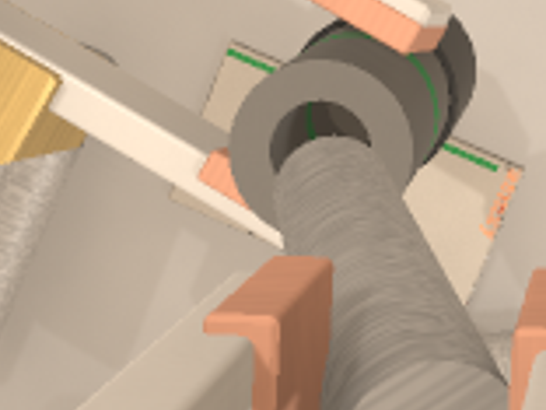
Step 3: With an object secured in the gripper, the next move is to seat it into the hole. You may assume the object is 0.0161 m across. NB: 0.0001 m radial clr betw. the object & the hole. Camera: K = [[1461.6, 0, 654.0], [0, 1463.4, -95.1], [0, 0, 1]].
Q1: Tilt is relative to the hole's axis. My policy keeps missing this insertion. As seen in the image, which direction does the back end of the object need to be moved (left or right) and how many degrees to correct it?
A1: Left, 17 degrees
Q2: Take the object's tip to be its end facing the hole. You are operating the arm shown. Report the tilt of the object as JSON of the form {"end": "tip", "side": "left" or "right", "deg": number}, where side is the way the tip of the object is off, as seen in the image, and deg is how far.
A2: {"end": "tip", "side": "left", "deg": 17}
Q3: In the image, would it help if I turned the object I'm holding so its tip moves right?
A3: Yes
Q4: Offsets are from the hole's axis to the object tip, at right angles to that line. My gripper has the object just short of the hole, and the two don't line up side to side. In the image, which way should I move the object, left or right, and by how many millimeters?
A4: Left, 7.7 mm
